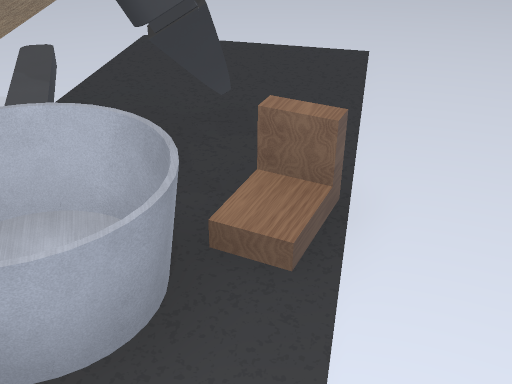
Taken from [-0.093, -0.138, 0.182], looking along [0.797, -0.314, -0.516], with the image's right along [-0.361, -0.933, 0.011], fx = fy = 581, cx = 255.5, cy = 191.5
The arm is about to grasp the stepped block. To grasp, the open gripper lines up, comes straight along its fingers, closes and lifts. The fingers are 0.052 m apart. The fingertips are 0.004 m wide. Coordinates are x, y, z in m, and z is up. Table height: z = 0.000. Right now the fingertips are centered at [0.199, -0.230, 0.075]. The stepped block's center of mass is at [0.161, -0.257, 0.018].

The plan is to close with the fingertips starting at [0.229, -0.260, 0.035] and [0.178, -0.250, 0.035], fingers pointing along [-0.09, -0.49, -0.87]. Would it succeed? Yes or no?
No
